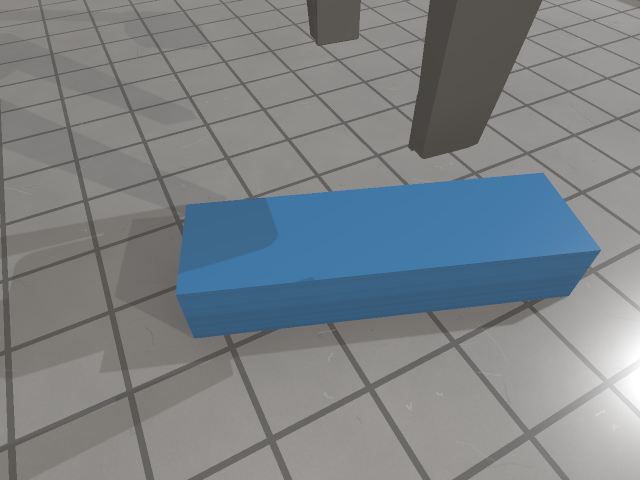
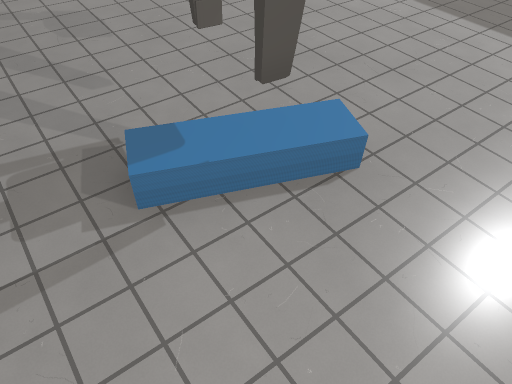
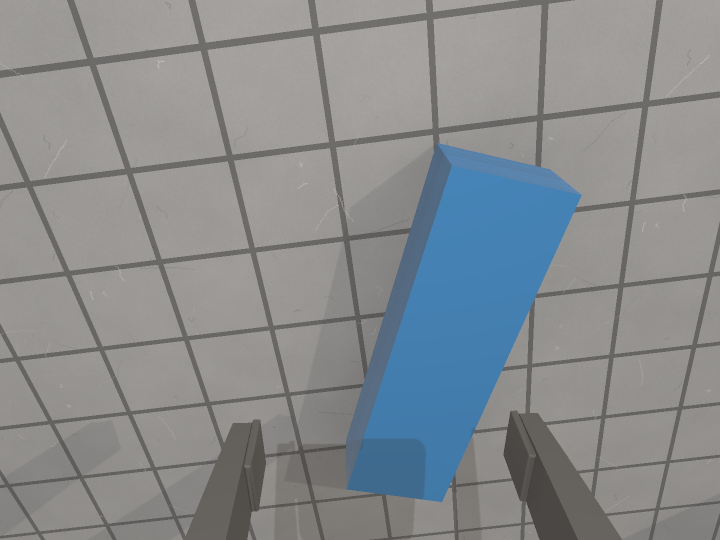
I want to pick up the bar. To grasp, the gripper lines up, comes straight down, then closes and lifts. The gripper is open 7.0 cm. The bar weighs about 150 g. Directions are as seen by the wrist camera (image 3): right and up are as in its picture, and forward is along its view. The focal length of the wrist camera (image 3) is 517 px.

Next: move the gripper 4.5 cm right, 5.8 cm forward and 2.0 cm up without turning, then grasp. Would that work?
No.

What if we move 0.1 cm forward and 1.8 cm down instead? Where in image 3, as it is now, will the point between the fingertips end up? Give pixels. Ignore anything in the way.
(385, 499)

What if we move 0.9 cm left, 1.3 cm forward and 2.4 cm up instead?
(356, 346)

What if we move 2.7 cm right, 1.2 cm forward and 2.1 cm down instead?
(471, 492)
